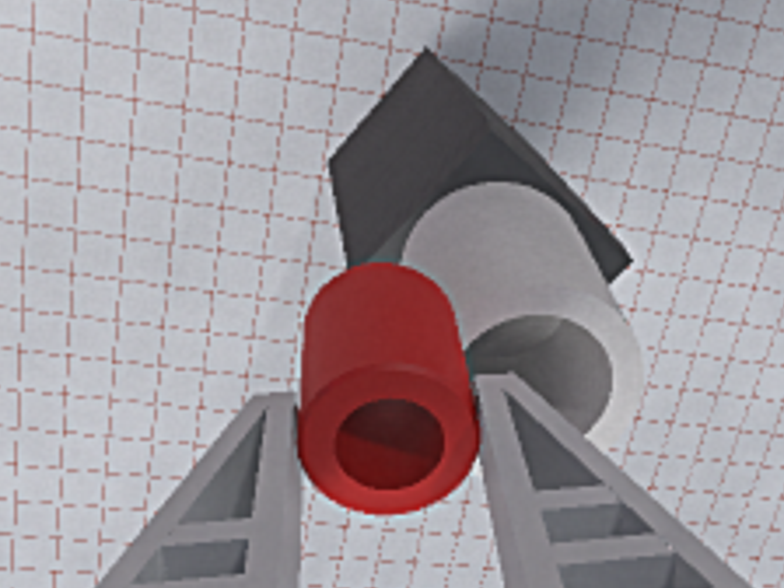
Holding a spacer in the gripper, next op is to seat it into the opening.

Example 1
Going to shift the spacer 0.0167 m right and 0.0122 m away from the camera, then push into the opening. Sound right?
Yes. It's already straight, so go ahead.
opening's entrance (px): (531, 388)
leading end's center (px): (380, 333)
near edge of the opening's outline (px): (519, 316)
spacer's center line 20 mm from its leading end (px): (388, 423)
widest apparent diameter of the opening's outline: 166 px
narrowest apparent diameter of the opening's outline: 139 px
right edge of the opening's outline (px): (612, 371)
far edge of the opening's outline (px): (542, 455)
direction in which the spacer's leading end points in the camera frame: [-0.12, -0.50, 0.86]
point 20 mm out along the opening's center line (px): (561, 482)
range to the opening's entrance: 13.0 cm
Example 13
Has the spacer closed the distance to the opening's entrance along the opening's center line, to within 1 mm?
yes
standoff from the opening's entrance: 0.0001 m
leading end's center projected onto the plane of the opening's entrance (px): (380, 332)
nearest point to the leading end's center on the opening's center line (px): (531, 389)
